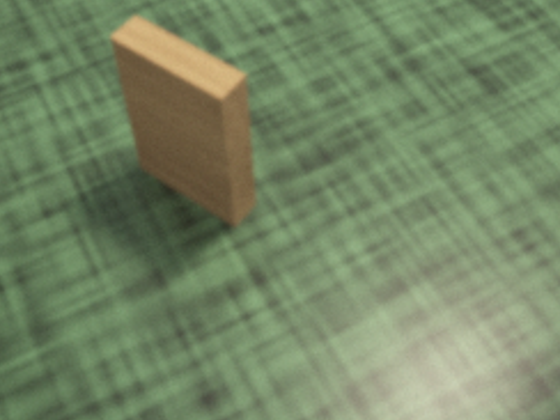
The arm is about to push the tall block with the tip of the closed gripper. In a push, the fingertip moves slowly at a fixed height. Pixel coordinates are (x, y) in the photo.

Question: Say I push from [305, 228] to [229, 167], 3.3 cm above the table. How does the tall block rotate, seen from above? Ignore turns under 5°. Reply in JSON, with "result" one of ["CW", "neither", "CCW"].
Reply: {"result": "neither"}

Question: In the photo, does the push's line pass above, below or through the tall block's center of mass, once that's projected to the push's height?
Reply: Through it

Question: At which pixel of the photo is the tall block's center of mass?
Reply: [187, 125]

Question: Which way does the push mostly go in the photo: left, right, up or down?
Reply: left
